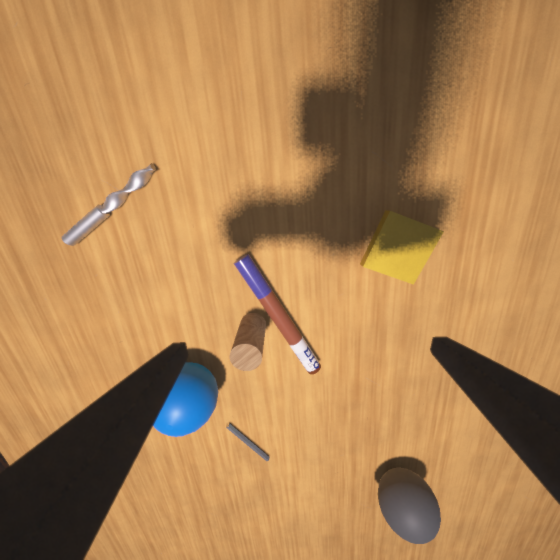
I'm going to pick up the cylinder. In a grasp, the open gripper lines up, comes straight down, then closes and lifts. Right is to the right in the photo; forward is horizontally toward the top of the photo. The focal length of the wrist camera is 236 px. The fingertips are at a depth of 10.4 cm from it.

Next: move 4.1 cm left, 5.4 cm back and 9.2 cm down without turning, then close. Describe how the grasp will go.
It's held firmly, and lifts cleanly.

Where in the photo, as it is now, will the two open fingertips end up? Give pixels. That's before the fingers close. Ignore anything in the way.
(188, 337) and (309, 335)
